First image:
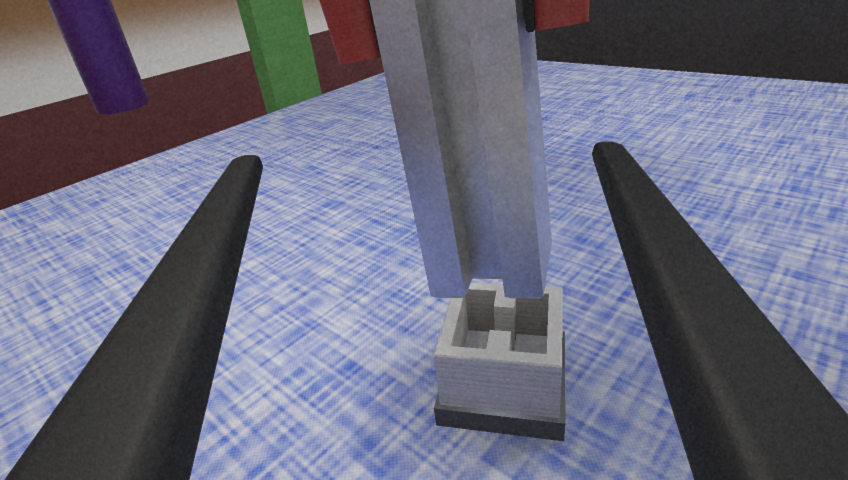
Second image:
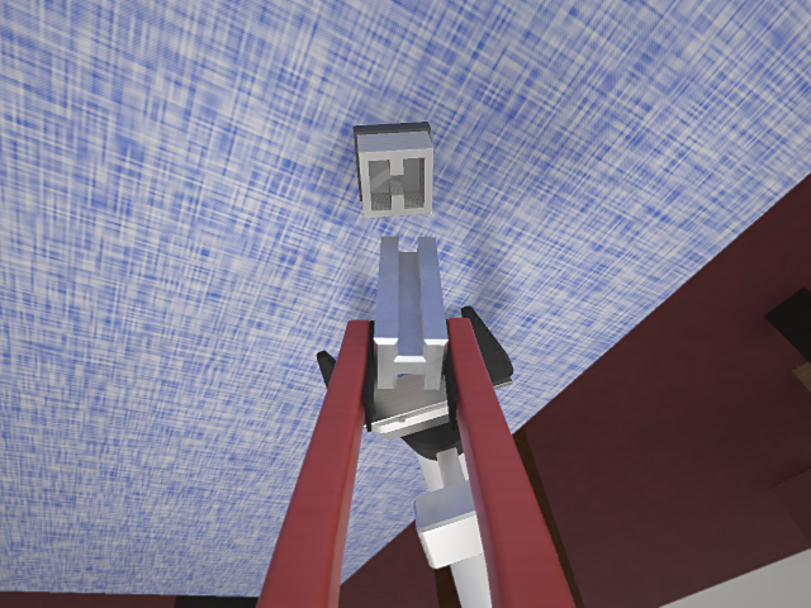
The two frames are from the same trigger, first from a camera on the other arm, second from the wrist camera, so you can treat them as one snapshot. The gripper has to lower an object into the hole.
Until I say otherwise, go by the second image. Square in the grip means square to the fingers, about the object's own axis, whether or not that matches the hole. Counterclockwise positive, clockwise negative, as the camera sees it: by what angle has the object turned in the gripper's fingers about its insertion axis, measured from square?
-3°
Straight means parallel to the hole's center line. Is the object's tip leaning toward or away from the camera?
It's leaning away from the camera.
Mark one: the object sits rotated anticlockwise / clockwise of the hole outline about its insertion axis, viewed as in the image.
clockwise
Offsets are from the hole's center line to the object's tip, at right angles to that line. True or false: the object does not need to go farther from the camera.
True
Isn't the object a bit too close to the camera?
No
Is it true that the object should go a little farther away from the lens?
No
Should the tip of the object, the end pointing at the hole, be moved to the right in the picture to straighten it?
No
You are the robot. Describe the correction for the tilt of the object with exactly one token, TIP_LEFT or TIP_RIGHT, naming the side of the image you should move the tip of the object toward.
TIP_LEFT
